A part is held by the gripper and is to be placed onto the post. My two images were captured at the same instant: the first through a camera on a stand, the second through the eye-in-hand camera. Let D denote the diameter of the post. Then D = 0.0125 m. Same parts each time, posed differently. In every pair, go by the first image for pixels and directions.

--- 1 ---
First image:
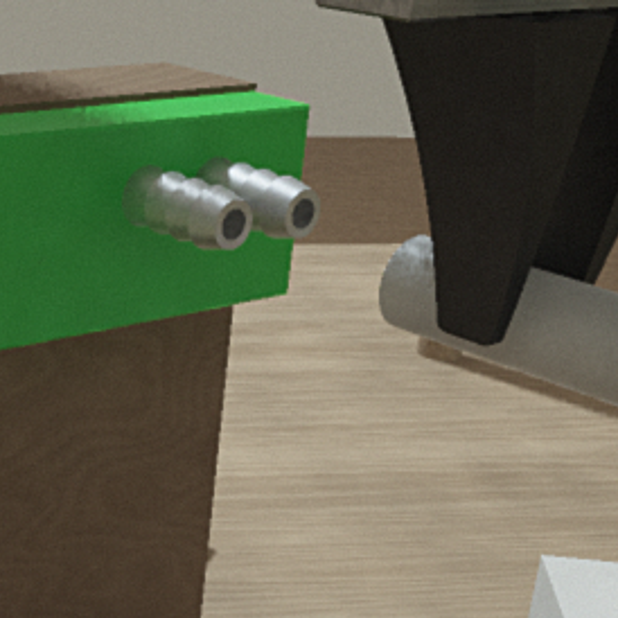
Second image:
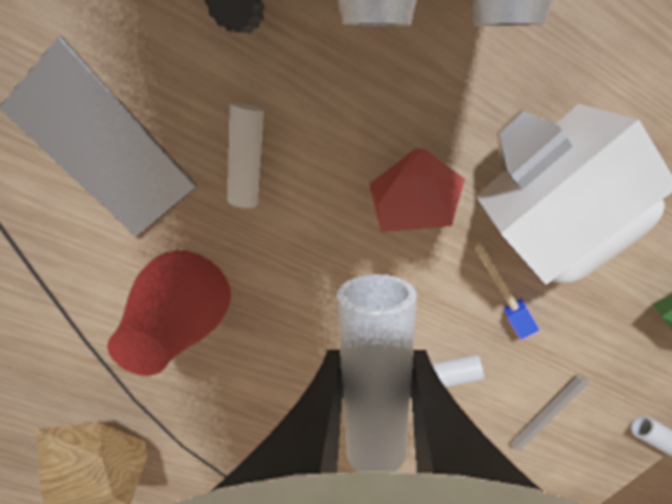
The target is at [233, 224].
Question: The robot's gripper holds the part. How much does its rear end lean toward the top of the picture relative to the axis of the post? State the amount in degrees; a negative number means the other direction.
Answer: 0
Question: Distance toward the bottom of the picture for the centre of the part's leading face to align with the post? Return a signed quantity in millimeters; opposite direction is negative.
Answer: 0.0
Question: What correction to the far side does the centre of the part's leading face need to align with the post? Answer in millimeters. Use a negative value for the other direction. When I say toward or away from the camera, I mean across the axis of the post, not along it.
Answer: 0.0
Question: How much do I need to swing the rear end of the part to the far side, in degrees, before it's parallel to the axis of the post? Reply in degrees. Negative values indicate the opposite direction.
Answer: 0
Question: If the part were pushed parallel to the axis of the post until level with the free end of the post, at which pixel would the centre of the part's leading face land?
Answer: [233, 224]
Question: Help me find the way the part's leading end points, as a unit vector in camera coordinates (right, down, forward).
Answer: [-0.59, -0.37, 0.71]

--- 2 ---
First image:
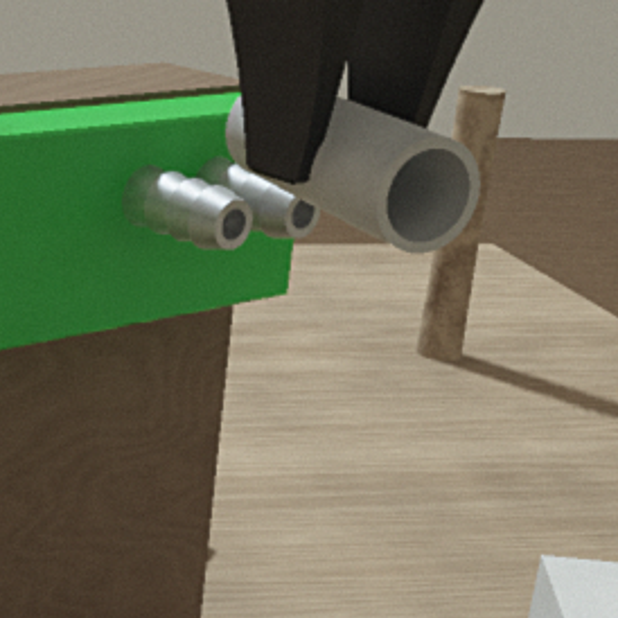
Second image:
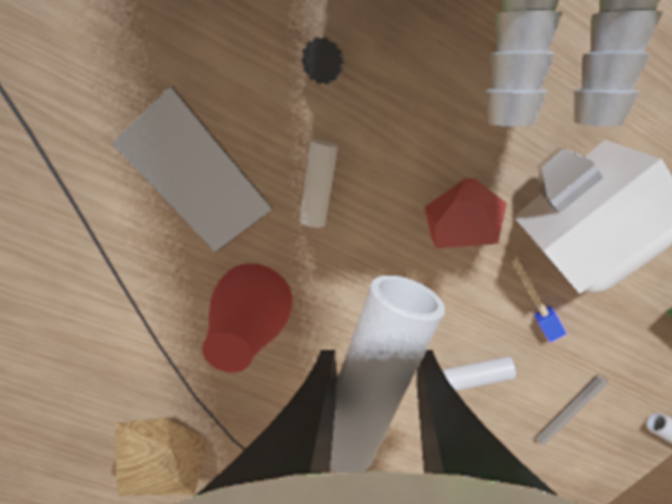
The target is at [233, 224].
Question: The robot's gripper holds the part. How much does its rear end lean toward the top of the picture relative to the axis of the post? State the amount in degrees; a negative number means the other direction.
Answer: -5
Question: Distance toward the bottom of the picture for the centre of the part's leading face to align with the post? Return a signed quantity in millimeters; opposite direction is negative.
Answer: 17.7
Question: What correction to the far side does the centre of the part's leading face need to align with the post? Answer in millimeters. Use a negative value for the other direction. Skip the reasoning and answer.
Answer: 29.0
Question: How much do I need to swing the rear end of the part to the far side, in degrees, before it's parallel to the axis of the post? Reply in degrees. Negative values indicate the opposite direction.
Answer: 17
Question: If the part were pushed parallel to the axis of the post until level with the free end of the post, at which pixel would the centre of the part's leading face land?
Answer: [154, 97]
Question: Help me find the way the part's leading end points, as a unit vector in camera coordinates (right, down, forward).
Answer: [-0.32, -0.43, 0.85]

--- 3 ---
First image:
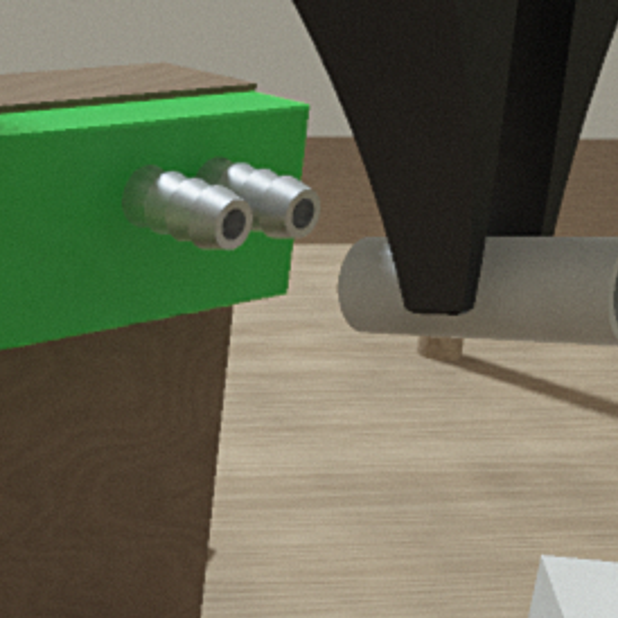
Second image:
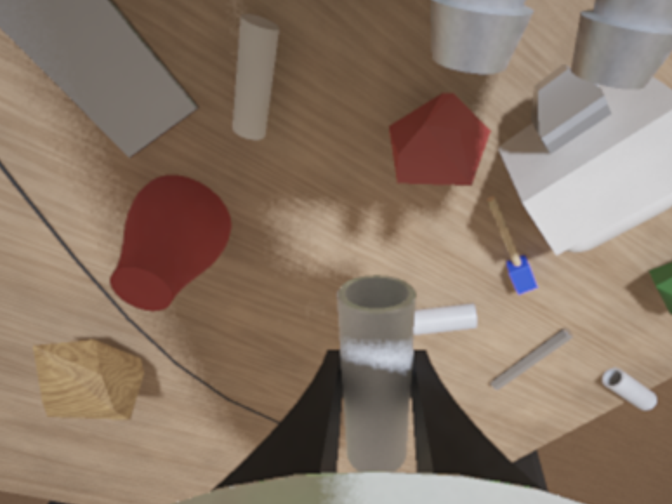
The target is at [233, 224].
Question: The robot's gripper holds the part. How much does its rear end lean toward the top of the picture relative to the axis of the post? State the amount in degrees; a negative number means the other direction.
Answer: 14
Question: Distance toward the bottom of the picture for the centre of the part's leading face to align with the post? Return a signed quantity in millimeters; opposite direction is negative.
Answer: -2.8
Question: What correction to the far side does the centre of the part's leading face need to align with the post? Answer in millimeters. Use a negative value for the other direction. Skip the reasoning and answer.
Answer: 7.9
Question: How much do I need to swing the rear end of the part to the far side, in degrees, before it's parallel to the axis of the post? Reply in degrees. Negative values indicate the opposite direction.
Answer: -1
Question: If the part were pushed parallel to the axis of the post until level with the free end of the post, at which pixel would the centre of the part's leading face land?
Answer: [201, 229]
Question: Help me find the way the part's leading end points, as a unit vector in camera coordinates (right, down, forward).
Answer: [-0.66, -0.14, 0.74]

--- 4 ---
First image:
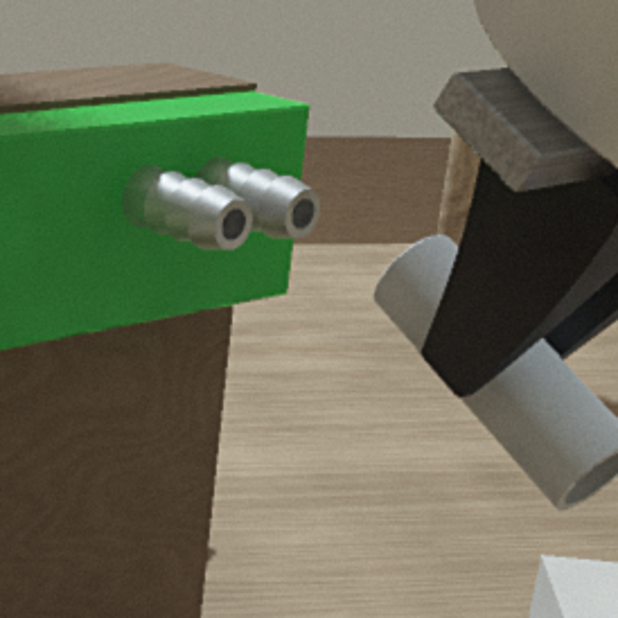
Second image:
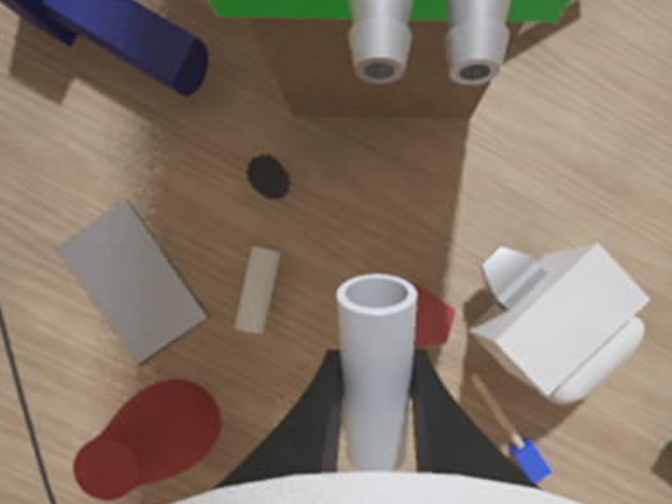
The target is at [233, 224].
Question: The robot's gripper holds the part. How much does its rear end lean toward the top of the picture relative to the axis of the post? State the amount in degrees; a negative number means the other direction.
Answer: -27
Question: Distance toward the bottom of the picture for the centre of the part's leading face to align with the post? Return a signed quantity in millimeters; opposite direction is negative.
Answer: 2.0
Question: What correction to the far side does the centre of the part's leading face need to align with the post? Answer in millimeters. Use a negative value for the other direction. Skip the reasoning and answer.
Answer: 0.6
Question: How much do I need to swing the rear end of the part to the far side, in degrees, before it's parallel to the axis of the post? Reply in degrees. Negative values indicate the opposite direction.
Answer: -11
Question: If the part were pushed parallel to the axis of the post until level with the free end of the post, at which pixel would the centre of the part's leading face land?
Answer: [235, 213]
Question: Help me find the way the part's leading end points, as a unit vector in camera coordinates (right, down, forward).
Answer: [-0.51, -0.75, 0.41]

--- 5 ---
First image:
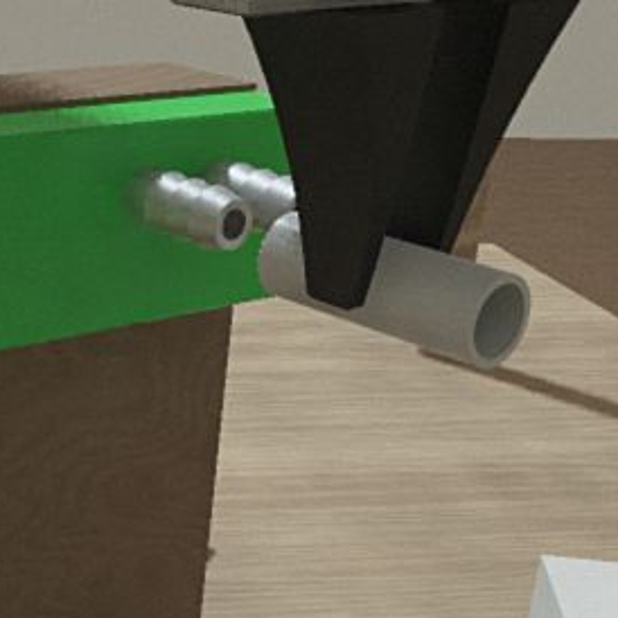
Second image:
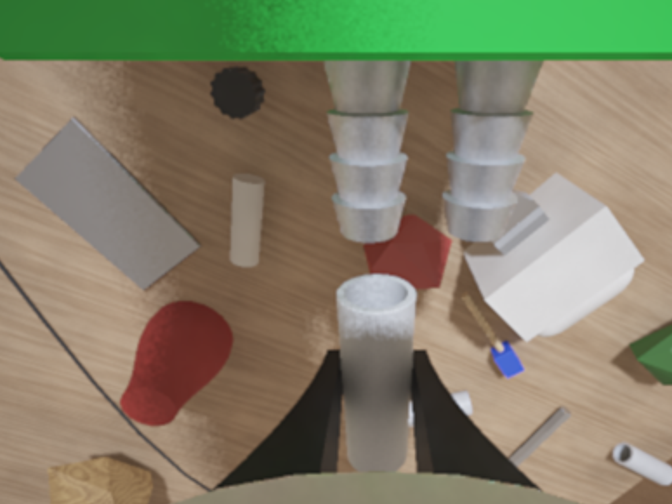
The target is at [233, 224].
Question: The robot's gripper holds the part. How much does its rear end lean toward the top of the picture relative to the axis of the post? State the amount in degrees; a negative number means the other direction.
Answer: 0
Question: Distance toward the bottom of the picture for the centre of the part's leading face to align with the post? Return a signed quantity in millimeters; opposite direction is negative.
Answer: -2.0
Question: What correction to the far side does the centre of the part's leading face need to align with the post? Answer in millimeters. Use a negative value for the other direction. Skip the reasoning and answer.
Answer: -2.1
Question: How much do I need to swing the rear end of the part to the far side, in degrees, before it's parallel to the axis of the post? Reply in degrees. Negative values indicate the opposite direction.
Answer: 0
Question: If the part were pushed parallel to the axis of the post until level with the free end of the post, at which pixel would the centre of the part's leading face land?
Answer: [237, 237]
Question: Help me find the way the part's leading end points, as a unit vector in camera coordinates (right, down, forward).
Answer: [-0.60, -0.36, 0.71]
